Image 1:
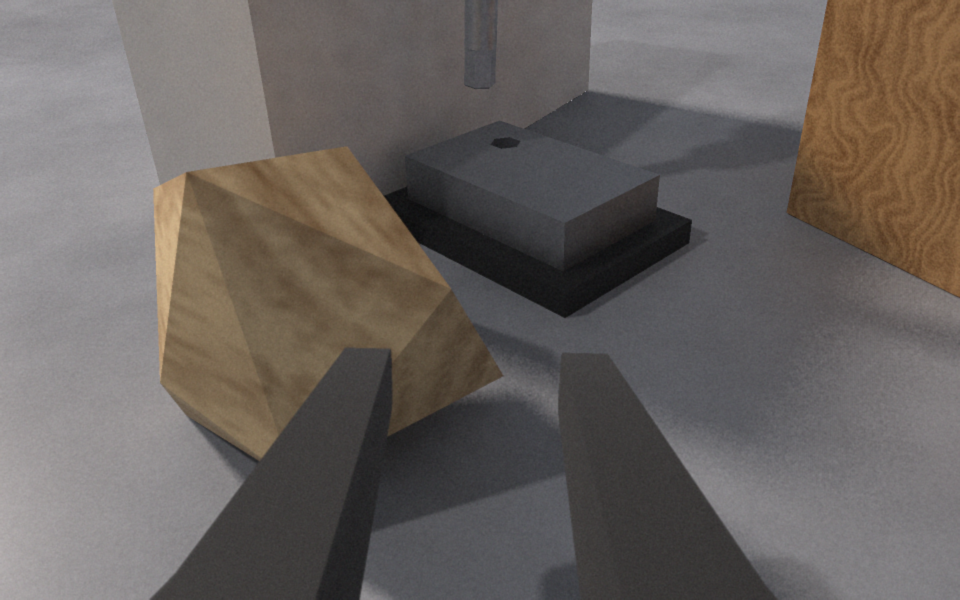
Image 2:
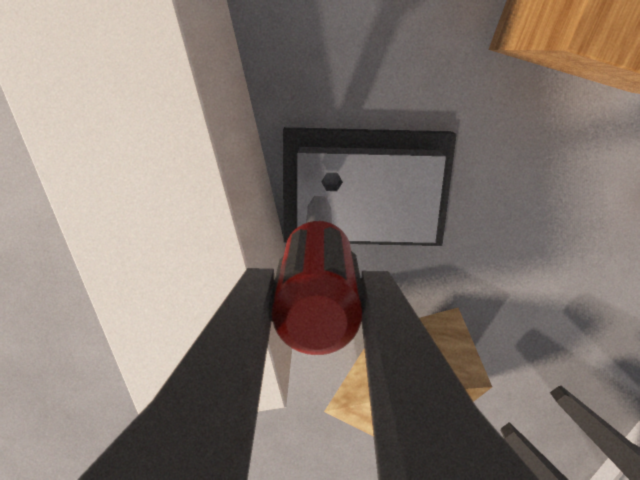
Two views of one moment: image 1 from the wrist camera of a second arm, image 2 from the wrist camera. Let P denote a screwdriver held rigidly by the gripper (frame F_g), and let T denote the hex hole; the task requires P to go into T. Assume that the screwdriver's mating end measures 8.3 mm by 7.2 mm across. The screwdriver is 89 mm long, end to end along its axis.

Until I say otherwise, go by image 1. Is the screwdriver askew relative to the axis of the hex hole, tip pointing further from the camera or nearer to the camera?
nearer
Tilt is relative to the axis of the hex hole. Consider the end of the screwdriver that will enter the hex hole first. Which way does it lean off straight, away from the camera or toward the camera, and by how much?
Toward the camera, 2°
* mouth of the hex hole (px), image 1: (505, 142)
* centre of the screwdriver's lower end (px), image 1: (479, 85)
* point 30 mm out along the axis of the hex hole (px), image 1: (504, 30)
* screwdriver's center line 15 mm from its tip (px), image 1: (480, 26)
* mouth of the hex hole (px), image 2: (332, 182)
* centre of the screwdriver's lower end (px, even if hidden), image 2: (319, 205)
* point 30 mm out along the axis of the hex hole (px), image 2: (333, 205)
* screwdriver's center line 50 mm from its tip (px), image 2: (318, 252)
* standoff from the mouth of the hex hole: 15.9 mm
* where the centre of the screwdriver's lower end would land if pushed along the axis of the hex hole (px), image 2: (319, 193)
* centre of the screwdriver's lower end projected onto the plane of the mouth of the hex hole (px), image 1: (481, 143)
